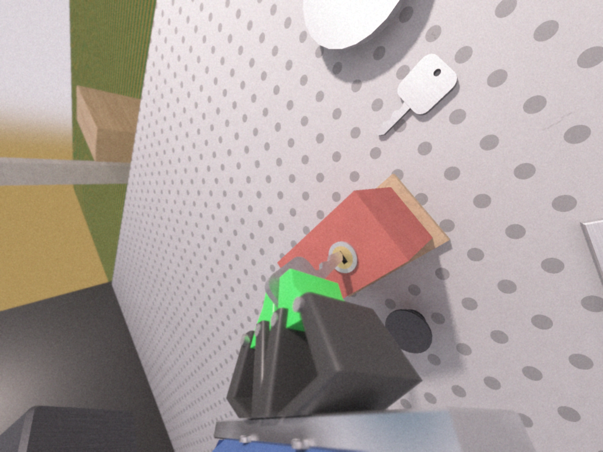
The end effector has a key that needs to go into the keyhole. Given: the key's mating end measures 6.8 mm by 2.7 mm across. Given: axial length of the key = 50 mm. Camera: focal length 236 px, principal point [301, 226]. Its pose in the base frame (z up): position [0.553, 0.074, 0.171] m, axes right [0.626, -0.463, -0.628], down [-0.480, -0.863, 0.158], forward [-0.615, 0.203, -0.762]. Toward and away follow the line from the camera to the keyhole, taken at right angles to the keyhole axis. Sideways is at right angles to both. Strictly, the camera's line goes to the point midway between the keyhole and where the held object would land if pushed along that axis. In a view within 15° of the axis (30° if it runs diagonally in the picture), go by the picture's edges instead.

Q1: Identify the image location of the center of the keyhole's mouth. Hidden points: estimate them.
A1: [342, 257]

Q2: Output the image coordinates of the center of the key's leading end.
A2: [339, 253]

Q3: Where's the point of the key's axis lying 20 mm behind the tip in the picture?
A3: [321, 271]

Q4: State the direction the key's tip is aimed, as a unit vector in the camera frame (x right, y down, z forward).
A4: [0.56, -0.34, 0.75]

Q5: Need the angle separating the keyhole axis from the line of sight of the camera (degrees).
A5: 34°

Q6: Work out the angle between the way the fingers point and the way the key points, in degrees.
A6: 42°

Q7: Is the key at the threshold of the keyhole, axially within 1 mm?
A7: yes

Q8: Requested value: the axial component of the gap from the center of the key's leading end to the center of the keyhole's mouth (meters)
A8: 0.0004 m

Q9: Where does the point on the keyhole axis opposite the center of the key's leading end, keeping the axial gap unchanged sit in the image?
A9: [341, 257]

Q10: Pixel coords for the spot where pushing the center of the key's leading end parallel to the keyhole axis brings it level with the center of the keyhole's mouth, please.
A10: [339, 253]

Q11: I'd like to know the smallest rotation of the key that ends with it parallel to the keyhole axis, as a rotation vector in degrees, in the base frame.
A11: [-11, 3, 0]

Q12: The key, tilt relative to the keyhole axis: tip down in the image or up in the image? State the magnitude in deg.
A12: up, 11°

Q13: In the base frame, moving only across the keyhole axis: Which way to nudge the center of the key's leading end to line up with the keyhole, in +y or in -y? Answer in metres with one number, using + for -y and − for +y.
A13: 0.0025

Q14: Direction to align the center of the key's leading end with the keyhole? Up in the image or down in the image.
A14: down

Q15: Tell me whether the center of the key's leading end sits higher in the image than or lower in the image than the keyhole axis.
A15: higher

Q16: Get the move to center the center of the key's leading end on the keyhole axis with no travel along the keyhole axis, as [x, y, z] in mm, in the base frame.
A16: [0.0, -2.5, 0.0]
